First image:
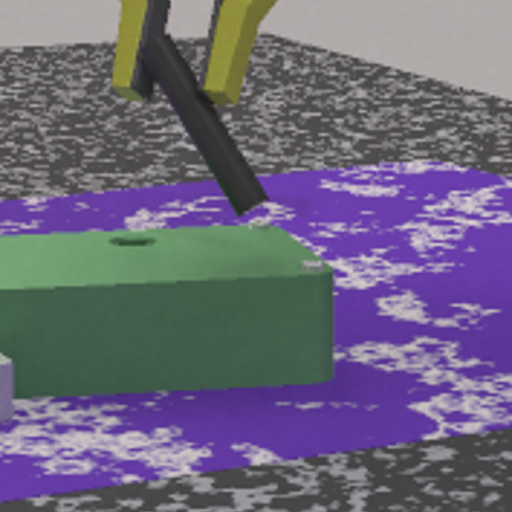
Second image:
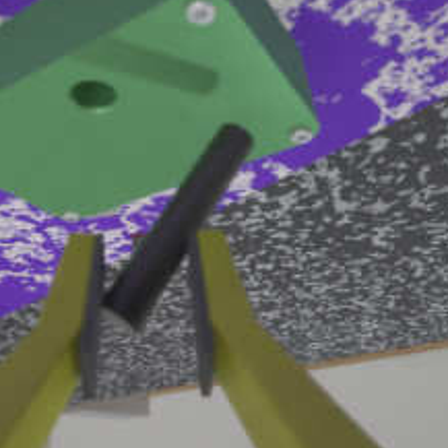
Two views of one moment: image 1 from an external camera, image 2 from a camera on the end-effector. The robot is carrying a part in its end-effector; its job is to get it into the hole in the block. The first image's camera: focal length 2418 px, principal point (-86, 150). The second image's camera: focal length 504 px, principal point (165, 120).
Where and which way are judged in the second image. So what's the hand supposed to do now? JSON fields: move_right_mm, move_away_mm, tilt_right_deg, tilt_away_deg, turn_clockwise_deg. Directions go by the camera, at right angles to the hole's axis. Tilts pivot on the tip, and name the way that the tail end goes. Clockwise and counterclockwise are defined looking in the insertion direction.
{"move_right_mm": -33.7, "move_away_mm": -2.5, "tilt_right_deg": 33, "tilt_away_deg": 2, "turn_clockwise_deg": 0}
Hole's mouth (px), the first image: (132, 241)
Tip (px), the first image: (253, 208)
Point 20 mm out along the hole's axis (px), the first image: (131, 164)
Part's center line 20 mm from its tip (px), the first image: (212, 139)
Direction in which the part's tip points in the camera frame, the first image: [0.50, 0.86, -0.14]
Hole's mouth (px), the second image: (93, 97)
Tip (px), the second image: (236, 136)
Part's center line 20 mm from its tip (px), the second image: (194, 202)
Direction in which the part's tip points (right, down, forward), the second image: [0.53, -0.68, 0.51]
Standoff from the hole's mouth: 11.1 mm
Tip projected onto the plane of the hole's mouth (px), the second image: (231, 99)
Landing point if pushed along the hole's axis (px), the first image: (254, 251)
